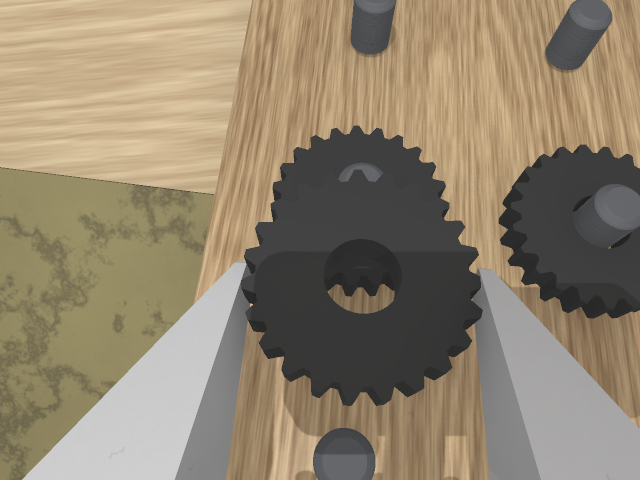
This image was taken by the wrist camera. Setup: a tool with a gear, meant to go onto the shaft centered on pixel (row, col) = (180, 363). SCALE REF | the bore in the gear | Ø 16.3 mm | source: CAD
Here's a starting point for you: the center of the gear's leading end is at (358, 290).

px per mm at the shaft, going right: 3.8
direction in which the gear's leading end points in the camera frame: [-0.01, 0.39, 0.92]
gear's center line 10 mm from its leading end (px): (362, 276)

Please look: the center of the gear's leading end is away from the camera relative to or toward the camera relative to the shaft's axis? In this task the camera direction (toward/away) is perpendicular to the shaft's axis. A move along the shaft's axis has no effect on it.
toward

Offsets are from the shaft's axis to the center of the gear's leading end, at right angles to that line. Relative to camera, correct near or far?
Far
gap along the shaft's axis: 6.1 mm
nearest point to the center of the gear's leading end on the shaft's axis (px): (365, 168)
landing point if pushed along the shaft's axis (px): (356, 297)
